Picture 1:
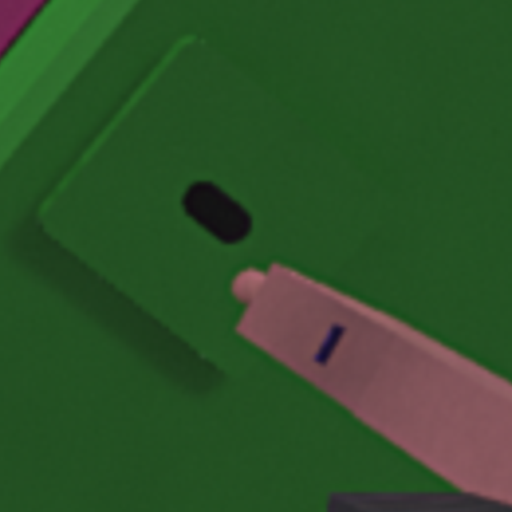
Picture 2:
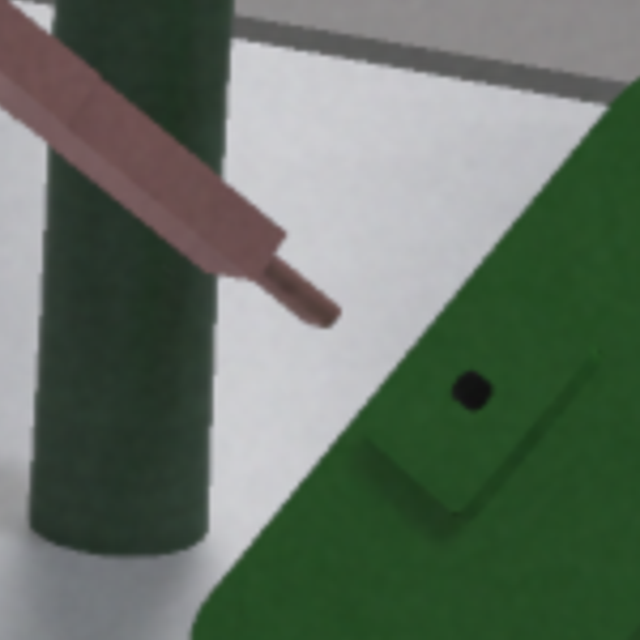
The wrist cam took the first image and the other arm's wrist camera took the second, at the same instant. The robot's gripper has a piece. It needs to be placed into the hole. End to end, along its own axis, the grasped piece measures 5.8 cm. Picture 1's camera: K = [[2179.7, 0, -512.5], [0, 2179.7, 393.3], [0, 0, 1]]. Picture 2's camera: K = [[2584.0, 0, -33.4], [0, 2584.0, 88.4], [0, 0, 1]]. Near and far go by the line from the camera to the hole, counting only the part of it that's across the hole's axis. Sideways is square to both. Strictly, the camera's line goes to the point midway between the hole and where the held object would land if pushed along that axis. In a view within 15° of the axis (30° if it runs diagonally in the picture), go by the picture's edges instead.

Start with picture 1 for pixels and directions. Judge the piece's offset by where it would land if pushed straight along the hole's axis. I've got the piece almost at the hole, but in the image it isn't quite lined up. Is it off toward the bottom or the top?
bottom
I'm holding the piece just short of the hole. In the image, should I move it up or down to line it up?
up
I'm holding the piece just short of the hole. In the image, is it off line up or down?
down
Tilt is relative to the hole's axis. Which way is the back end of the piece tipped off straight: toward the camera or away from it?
The back end is tipped toward the camera.
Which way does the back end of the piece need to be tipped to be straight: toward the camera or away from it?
The back end needs to be tipped away from the camera.
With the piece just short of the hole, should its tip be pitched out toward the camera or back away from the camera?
Out toward the camera
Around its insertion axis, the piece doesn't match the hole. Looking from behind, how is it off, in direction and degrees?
Counter-clockwise by 13°
